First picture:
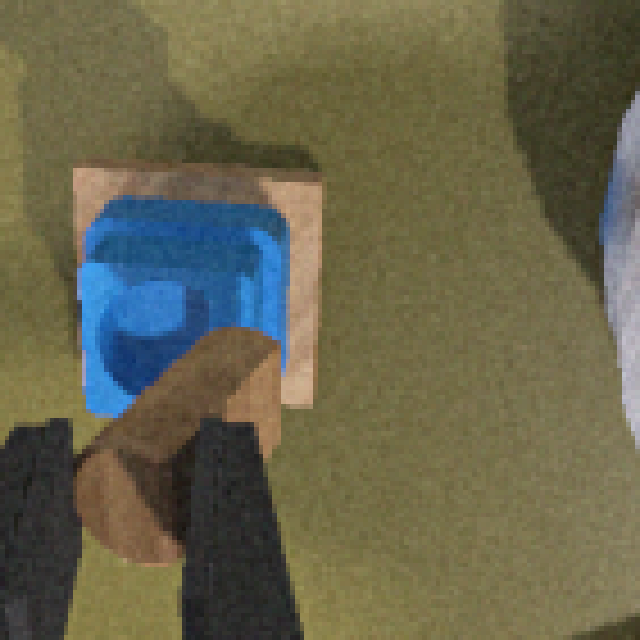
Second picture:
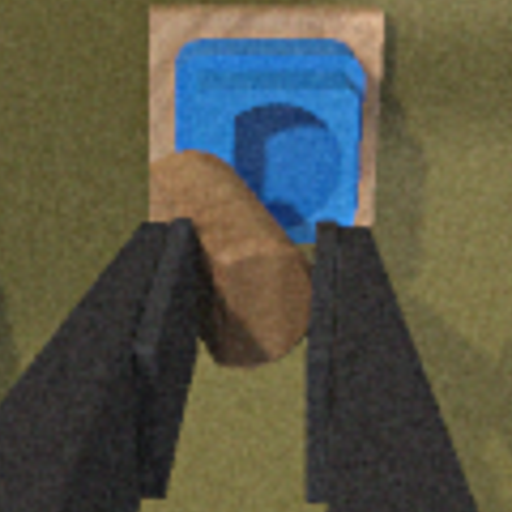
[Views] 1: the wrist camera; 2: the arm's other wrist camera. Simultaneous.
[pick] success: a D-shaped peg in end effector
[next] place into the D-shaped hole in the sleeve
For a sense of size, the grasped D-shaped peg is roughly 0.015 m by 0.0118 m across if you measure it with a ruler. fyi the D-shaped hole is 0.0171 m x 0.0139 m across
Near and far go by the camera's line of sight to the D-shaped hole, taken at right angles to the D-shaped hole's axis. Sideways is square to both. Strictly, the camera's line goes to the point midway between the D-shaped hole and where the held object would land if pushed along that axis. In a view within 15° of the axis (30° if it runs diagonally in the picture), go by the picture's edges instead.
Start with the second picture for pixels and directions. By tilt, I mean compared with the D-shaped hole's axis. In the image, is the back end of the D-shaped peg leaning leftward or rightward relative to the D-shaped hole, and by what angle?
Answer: Rightward, 13°
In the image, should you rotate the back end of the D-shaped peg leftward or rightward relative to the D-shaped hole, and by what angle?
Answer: Leftward, 13°
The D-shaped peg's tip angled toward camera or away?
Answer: toward
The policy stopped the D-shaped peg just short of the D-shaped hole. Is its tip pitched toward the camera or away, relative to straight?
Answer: Its tip is pitched toward the camera.
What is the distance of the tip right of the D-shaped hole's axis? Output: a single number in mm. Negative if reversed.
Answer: -12
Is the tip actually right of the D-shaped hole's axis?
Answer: no
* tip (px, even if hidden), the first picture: (250, 382)
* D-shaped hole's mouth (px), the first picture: (165, 346)
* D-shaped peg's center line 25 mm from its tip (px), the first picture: (149, 487)
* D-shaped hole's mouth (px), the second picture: (275, 168)
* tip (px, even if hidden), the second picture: (182, 205)
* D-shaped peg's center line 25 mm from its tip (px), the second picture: (244, 293)
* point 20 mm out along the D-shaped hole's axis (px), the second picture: (290, 230)
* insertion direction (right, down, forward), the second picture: [-0.16, -0.46, 0.87]
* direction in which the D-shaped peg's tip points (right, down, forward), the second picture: [-0.39, -0.45, 0.80]
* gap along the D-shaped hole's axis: 9 mm
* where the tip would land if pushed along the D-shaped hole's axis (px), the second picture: (180, 177)
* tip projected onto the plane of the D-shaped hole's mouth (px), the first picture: (264, 346)
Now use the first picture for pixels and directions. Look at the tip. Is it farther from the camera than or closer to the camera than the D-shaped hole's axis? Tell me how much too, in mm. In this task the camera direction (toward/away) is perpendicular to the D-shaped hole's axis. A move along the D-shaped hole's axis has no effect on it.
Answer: closer, 5 mm
